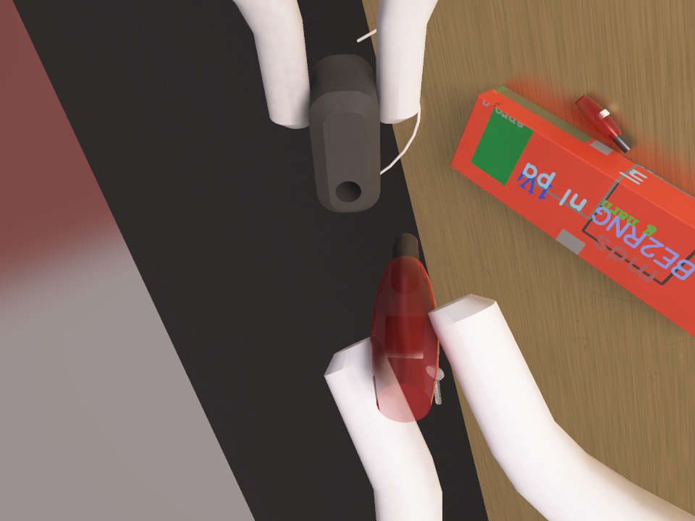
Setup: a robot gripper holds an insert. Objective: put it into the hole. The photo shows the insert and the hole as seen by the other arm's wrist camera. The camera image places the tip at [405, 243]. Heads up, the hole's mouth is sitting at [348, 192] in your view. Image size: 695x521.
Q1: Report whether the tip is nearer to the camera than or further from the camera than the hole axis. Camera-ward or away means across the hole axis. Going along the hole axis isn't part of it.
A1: further
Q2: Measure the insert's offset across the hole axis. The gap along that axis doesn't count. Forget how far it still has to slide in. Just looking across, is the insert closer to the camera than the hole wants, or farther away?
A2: farther away
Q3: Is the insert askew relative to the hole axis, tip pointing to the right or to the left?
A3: right
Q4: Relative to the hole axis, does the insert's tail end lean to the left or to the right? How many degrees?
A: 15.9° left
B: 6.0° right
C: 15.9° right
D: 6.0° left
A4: D
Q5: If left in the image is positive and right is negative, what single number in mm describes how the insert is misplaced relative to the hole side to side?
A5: -9.2 mm
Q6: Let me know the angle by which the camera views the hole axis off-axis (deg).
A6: 35.9°
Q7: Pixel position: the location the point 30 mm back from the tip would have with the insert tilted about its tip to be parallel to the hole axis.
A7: [431, 398]
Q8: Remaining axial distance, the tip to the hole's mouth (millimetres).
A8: 10.8 mm
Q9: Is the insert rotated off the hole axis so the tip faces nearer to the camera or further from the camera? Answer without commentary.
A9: further
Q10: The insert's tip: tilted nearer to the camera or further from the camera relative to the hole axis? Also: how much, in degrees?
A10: further, 14.0°
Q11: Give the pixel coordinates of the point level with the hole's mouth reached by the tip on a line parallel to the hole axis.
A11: [399, 205]
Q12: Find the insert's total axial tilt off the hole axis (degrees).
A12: 15.2°
